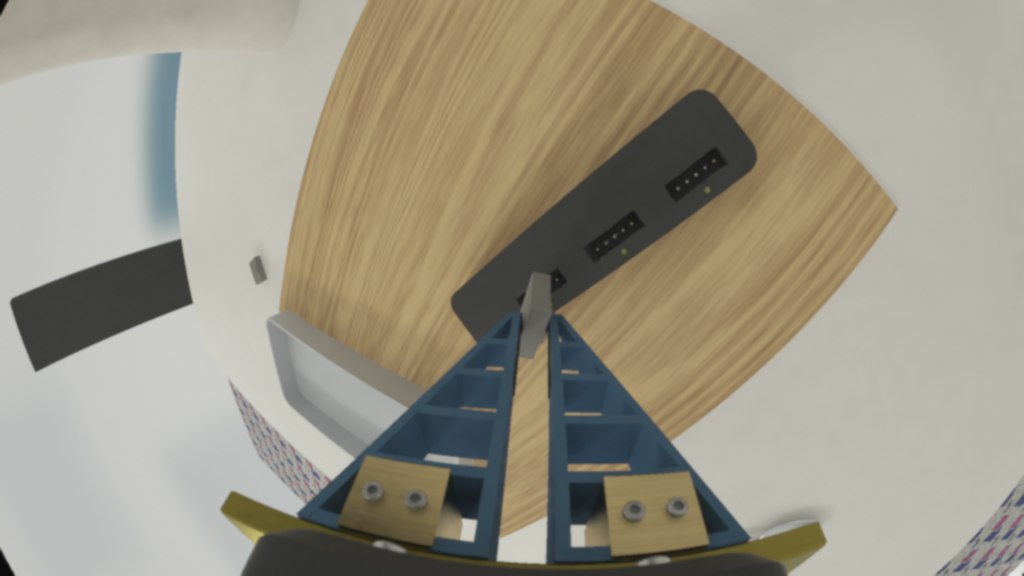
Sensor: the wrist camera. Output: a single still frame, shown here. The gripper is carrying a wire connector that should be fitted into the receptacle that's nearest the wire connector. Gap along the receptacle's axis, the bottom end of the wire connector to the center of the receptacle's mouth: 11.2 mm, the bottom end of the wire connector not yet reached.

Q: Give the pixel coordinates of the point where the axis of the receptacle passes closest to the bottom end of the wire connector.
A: (530, 300)
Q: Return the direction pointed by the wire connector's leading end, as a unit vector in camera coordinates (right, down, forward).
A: [0.06, -0.64, 0.77]
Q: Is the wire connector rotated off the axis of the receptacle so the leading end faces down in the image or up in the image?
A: up
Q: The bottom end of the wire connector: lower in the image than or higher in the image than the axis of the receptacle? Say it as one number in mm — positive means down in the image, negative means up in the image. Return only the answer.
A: -2
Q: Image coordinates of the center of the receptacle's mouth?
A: (540, 291)
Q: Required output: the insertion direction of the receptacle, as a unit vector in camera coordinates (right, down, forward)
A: [0.43, -0.28, 0.86]
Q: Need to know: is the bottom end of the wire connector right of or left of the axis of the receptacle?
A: right
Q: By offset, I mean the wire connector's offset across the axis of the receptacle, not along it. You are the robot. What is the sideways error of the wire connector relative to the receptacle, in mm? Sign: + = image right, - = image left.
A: +2 mm
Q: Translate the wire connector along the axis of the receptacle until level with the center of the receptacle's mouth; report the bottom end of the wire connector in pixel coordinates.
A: (544, 287)
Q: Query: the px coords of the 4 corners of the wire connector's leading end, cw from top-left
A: (532, 271), (550, 274), (534, 319), (518, 315)
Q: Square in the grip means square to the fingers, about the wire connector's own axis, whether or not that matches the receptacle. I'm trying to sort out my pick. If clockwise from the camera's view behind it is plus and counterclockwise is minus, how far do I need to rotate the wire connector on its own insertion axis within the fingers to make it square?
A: -12°
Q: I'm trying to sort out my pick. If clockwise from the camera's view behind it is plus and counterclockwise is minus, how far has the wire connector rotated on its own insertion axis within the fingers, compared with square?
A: 12°
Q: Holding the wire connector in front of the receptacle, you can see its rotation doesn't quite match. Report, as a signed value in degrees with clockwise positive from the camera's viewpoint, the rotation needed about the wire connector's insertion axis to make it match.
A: +31 degrees
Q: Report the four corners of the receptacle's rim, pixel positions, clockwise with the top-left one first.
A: (515, 299), (557, 267), (568, 282), (525, 313)
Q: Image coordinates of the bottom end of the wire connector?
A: (533, 296)
